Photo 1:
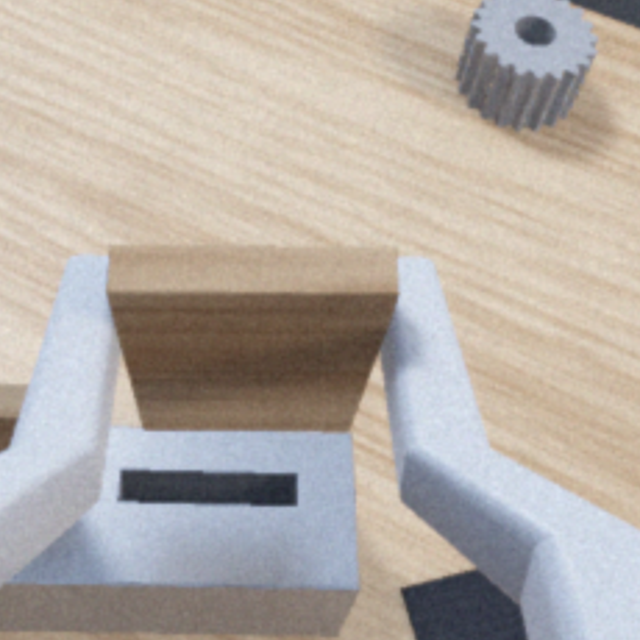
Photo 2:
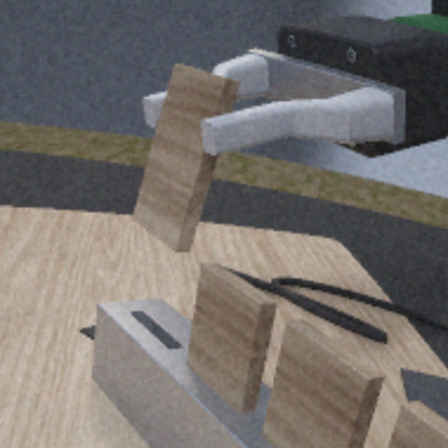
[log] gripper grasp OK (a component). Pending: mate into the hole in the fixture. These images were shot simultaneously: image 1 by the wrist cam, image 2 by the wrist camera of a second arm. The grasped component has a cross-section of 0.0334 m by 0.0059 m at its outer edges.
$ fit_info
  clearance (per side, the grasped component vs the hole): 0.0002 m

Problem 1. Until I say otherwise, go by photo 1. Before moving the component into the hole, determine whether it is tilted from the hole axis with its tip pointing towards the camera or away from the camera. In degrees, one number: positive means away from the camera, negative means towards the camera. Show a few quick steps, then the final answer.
If it were straight, the component would be seen about 23° from end-on
It's seen about 15° from end-on
Its top leans 23 - 15 = 8° towards the camera, so its tip points away from the camera
Answer: 8
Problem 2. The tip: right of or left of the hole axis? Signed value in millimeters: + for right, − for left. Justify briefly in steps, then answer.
Tip at (247, 413), hole at (208, 487)
Gap along the axis ≈ 35.0 mm
Pushed straight in, it lands at (236, 489)
Its miss has a component of 28.3 px right
Scale that way ≈ 5.3 px/mm
Offset = 28.3 / 5.3 = 5.3 mm
Answer: 5.3
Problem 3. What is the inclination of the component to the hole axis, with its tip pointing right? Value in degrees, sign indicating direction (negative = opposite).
2
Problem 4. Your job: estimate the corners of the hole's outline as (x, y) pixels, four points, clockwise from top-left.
(120, 468), (297, 473), (297, 506), (116, 502)
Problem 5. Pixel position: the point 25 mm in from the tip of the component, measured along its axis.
(249, 366)
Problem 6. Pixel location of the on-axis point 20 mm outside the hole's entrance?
(211, 446)
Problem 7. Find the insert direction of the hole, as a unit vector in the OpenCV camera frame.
[-0.08, 0.65, 0.76]
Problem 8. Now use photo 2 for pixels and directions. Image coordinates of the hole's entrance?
(155, 329)
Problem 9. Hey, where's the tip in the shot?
(159, 235)
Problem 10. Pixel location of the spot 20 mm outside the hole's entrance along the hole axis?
(161, 279)
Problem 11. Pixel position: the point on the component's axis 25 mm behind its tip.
(177, 170)
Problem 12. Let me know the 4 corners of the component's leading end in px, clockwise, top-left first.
(132, 220), (145, 221), (189, 253), (175, 251)
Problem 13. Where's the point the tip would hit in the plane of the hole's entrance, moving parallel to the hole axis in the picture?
(149, 323)
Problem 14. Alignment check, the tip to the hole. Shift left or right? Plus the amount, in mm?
2.5 mm right
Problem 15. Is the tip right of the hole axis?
no
